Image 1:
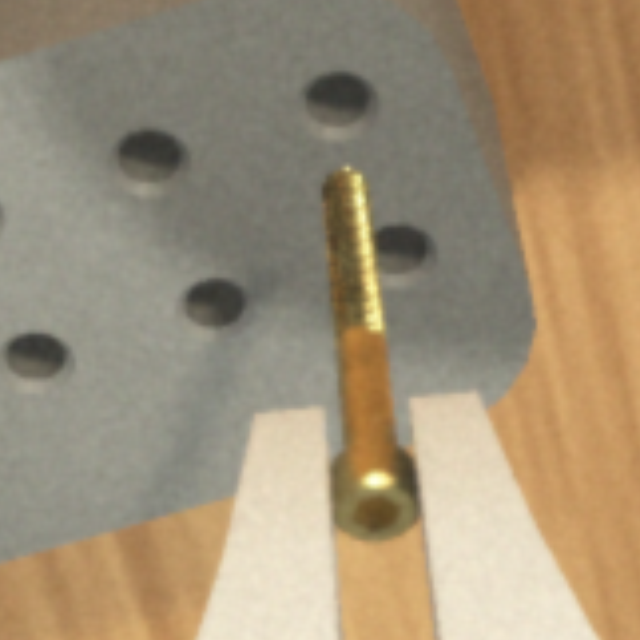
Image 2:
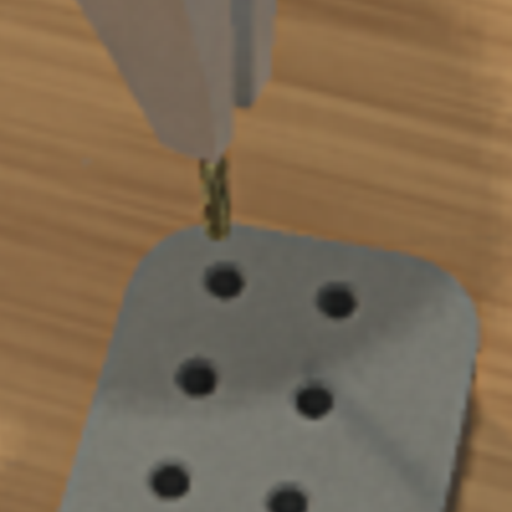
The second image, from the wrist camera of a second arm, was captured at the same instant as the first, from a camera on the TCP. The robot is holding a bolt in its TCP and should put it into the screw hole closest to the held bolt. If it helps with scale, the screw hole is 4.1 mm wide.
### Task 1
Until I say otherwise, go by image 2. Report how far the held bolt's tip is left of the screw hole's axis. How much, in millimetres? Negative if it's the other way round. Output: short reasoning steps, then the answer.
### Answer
Leading end at [217, 231], screw hole at [226, 280]
Gap along the axis ≈ 9.6 mm
Pushed straight in, it lands at [220, 278]
Its miss has a component of 5.2 px left
Scale that way ≈ 8.97 px/mm
Offset = 5.2 / 8.97 = 0.6 mm
Answer: 0.6

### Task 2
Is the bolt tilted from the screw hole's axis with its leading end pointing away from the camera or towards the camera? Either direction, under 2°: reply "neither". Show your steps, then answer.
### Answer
Leading end at [217, 231]
10 mm back along its center line: [214, 179]
If it were straight, that would be at [213, 178]
The difference has a component of 0.8 px towards the camera
At about 7.82 px/mm, that's 0.8 / 7.82 = 0.1 mm
Its back end leans asin(0.1 / 10) = 1° that way, so its leading end points away from the camera
Answer: neither

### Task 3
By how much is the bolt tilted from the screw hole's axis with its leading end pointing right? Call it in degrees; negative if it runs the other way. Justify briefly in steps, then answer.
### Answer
Leading end at [217, 231]
10 mm back along its center line: [214, 179]
If it were straight, that would be at [213, 178]
The difference has a component of 0.6 px right
At about 9.52 px/mm, that's 0.6 / 9.52 = 0.1 mm
Its back end leans asin(0.1 / 10) = 1° that way, so its leading end points left
Answer: -1
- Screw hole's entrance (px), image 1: [337, 106]
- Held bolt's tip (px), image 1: [345, 187]
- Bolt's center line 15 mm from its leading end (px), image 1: [361, 349]
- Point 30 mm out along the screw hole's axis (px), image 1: [370, 420]
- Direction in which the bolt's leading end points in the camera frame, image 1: [-0.06, -0.49, 0.87]
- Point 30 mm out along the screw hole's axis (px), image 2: [215, 122]
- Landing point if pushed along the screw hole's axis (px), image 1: [336, 98]
